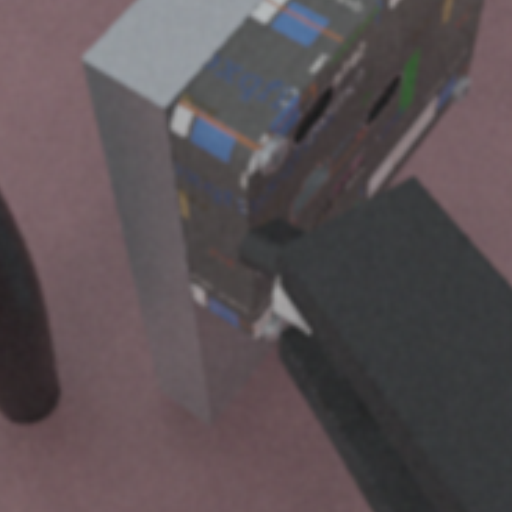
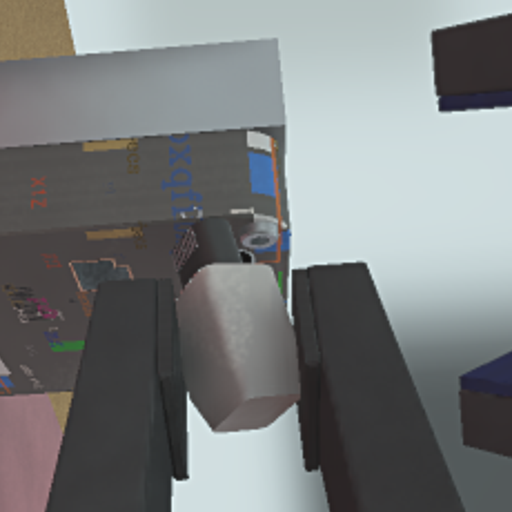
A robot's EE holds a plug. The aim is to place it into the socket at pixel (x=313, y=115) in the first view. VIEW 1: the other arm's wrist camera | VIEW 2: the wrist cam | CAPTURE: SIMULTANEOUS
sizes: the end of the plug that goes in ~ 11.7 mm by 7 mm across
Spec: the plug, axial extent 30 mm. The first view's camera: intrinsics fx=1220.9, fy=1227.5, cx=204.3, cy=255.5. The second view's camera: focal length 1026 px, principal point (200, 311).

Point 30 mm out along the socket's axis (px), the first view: (466, 203)
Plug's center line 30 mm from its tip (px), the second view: (257, 413)

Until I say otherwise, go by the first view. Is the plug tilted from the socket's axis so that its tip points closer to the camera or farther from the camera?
Farther

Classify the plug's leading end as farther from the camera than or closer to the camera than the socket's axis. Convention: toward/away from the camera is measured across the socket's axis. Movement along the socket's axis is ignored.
Closer

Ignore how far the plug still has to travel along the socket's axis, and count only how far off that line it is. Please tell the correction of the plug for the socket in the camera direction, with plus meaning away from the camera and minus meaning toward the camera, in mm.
+6.6 mm
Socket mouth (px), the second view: (230, 265)
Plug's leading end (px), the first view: (260, 240)

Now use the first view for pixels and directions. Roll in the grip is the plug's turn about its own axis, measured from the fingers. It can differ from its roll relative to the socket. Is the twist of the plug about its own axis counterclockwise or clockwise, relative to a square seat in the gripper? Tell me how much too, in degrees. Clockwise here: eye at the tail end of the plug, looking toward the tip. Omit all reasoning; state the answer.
Clockwise, 29.8°
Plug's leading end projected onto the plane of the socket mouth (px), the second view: (198, 207)

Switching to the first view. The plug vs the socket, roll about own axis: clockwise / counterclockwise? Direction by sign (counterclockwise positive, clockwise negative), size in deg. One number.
-30.1

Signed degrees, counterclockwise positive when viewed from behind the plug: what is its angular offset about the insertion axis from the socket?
-30.1

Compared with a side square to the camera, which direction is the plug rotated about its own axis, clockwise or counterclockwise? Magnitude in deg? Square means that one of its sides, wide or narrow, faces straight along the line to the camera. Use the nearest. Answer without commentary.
Counterclockwise, 34.9°

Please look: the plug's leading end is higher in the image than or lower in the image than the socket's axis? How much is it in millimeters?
Lower, 22.3 mm
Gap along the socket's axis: 5.4 mm
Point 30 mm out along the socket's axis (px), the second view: (242, 428)
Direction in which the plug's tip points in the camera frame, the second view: [-0.27, -0.87, 0.42]
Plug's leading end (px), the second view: (199, 237)

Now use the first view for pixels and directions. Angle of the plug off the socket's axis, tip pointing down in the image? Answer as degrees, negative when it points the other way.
3.1

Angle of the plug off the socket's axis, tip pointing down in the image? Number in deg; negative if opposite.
3.1
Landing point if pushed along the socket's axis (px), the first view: (234, 224)
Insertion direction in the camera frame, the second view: [-0.06, -0.93, 0.38]

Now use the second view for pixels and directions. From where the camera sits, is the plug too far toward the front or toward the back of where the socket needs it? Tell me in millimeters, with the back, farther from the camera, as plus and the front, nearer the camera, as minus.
-22.8 mm
